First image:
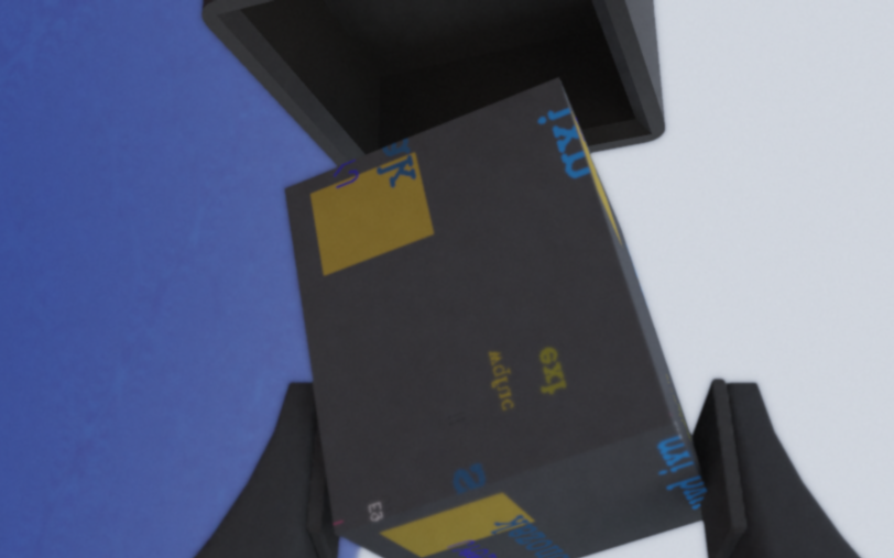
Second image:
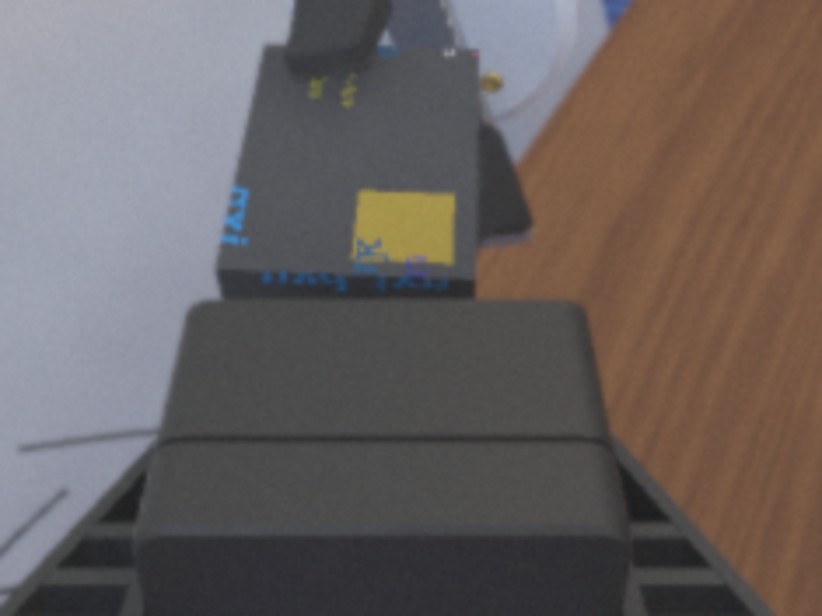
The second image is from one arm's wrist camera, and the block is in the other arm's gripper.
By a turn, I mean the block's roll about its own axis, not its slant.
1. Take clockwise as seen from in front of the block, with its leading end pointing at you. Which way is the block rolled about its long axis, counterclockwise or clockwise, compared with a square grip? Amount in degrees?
clockwise, 19 deg
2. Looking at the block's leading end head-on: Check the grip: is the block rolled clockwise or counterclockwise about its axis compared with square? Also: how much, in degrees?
clockwise, 19 deg
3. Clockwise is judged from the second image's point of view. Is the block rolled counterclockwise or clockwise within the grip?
clockwise
